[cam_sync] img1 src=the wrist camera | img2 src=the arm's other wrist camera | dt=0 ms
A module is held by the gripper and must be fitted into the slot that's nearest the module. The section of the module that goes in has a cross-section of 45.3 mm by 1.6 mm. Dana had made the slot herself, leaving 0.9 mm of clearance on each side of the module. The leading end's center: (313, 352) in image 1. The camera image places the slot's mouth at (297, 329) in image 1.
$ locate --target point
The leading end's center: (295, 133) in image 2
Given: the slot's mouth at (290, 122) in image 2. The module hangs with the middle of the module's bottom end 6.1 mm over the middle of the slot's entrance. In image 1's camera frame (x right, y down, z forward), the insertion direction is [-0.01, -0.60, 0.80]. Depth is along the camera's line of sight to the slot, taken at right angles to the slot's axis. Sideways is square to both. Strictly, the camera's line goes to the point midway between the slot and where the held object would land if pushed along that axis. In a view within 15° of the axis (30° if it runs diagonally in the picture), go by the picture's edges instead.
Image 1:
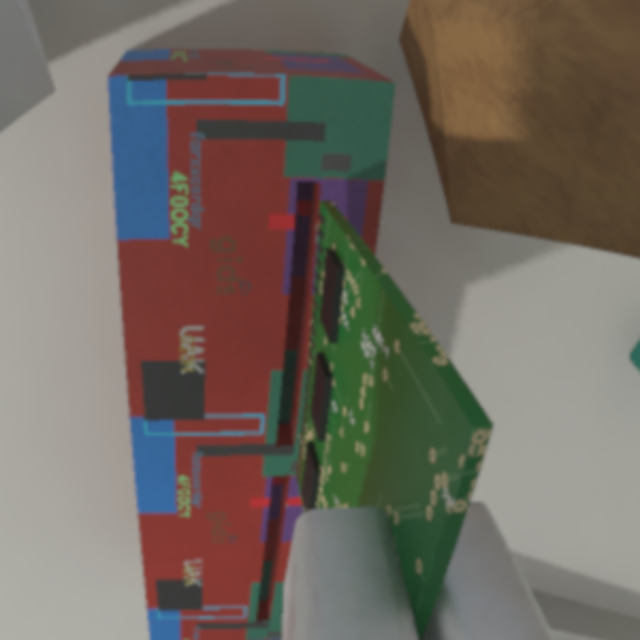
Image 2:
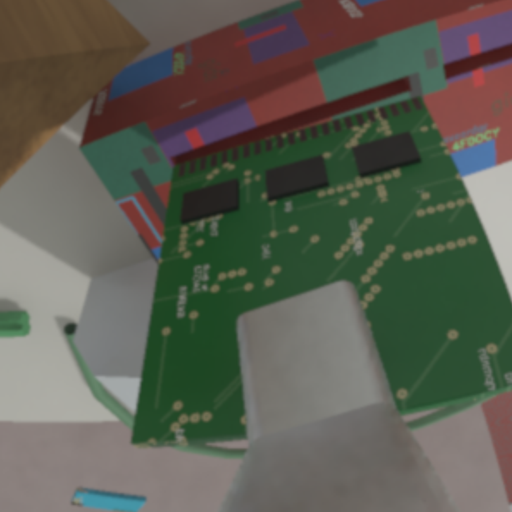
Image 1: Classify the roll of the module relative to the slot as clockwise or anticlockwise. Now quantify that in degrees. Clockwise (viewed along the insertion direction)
0.0°

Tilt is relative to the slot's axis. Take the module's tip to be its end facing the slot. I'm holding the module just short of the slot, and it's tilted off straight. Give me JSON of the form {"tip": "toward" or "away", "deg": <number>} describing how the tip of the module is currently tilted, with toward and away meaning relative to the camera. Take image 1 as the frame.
{"tip": "away", "deg": 4.7}

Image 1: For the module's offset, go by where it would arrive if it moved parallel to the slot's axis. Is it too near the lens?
No

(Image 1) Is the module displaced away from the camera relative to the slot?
Yes
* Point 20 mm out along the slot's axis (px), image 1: (318, 409)
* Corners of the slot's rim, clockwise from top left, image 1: (297, 181), (321, 182), (294, 446), (275, 446)
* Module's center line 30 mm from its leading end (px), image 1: (358, 483)
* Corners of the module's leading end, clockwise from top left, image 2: (174, 165), (418, 95), (419, 103), (178, 171)
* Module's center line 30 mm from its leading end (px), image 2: (312, 266)
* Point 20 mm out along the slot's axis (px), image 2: (311, 191)
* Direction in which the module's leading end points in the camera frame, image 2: [0.12, -0.70, 0.71]
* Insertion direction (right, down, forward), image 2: [0.04, -0.67, 0.74]
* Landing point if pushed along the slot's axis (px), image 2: (289, 115)
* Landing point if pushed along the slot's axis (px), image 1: (306, 330)

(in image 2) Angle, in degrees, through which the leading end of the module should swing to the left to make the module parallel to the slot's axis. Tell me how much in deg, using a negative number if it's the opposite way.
+4.9

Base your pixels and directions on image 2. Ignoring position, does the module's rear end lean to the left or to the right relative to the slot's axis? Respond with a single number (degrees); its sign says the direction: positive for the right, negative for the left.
-4.9
